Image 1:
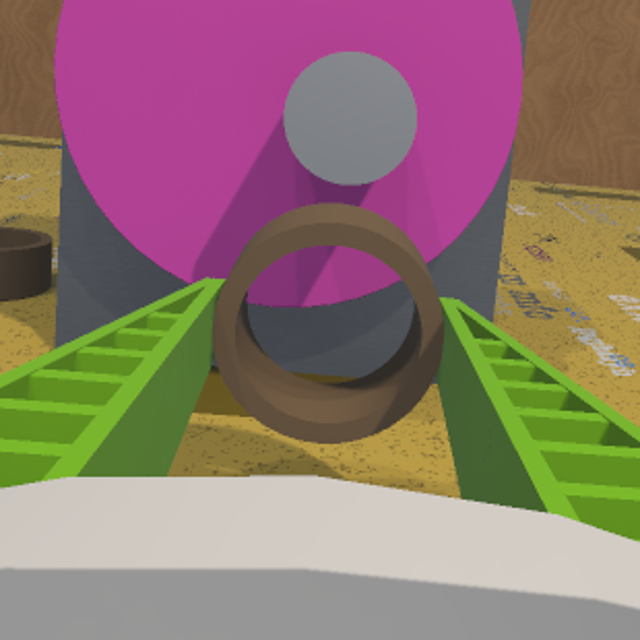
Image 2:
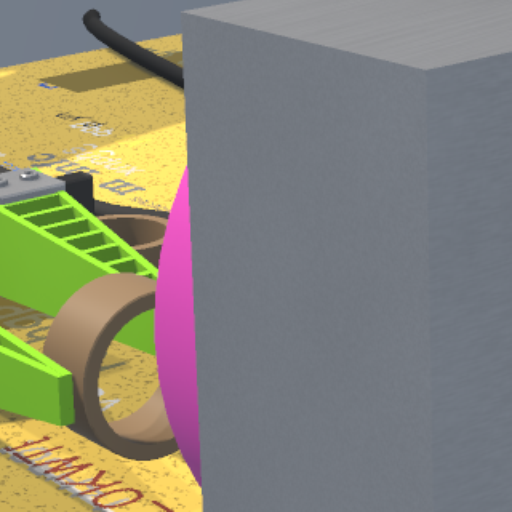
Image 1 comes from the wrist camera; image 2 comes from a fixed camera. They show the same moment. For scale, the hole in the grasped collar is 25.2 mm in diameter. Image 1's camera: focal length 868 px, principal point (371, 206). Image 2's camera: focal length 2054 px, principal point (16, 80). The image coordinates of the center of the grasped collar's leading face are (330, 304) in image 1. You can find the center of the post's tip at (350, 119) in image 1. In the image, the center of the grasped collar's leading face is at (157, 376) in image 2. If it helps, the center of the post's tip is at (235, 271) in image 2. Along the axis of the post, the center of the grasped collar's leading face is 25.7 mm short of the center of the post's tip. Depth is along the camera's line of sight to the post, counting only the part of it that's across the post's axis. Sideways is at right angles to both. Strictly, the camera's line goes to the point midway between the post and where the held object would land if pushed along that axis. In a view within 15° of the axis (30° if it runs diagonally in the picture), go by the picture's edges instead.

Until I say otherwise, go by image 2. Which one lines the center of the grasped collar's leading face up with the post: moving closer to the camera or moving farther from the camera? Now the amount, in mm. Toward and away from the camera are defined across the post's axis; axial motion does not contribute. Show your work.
Leading end at (157, 376), post at (235, 271)
Gap along the axis ≈ 25.7 mm
Pushed straight on, it lands at (244, 420)
Its miss has a component of 68.8 px farther from the camera
Scale that way ≈ 4.63 px/mm
Offset = 68.8 / 4.63 = 14.9 mm
Answer: closer, 14.9 mm

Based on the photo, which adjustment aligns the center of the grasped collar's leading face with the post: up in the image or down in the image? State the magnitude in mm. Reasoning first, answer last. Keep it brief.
Leading end at (157, 376), post at (235, 271)
Gap along the axis ≈ 25.7 mm
Pushed straight on, it lands at (244, 420)
Its miss has a component of 131.7 px down in the image
Scale that way ≈ 6.04 px/mm
Offset = 131.7 / 6.04 = 21.8 mm
Answer: up, 21.8 mm

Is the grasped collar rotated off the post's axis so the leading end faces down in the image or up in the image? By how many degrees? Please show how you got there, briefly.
Leading end at (157, 376)
10 mm back along its center line: (126, 361)
If it were straight, that would be at (126, 360)
The difference has a component of 1.4 px down in the image
At about 5.51 px/mm, that's 1.4 / 5.51 = 0.3 mm
Its back end leans asin(0.3 / 10) = 2° that way, so its leading end points up in the image
Answer: up, 2°
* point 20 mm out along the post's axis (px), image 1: (350, 127)
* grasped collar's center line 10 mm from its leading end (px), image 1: (329, 325)
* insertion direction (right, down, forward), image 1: [-0.02, -0.16, 0.99]
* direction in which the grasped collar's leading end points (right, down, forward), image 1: [-0.03, -0.19, 0.98]
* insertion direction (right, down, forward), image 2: [0.50, 0.16, -0.85]
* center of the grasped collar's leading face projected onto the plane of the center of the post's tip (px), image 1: (334, 265)
